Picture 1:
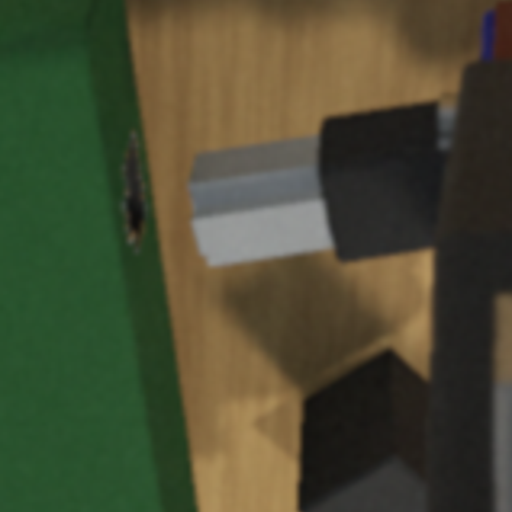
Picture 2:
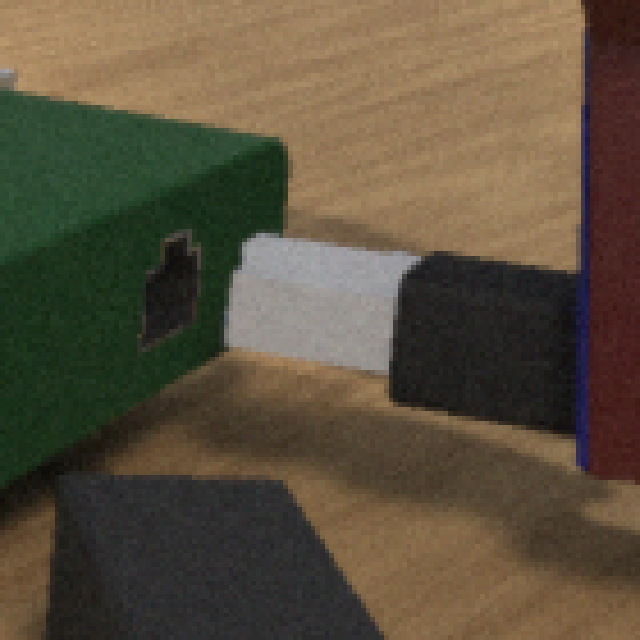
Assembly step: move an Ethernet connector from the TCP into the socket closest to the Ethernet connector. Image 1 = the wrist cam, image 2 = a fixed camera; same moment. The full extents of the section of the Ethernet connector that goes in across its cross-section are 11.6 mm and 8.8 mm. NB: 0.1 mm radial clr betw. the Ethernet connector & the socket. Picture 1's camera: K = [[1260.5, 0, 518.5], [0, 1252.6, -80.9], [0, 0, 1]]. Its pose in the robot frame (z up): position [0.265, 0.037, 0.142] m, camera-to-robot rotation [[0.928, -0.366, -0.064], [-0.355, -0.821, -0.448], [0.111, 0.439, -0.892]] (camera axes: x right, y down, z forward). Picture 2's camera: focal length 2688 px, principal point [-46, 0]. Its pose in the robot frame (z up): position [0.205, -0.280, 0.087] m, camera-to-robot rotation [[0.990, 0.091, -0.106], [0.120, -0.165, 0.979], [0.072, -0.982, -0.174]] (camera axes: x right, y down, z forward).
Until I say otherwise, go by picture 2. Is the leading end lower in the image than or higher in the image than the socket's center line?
higher

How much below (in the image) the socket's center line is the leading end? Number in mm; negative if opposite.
-1.4

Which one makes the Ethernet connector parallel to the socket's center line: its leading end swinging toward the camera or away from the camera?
away

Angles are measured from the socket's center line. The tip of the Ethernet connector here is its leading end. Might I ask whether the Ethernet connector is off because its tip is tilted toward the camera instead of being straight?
Yes

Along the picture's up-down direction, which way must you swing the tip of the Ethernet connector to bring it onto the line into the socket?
Upward

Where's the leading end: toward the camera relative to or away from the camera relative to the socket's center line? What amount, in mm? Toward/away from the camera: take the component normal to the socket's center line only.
toward, 2.2 mm

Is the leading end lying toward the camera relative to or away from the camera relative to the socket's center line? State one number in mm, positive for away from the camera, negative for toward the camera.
-2.2
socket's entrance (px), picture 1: [135, 191]
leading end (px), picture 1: [201, 209]
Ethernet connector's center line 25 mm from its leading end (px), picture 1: [412, 177]
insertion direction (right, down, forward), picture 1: [-0.99, 0.04, -0.11]
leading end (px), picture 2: [243, 297]
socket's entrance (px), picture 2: [170, 297]
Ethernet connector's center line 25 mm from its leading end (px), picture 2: [522, 344]
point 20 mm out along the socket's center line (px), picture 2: [377, 341]
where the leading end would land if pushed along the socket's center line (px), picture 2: [165, 280]
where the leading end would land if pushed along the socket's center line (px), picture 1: [134, 213]
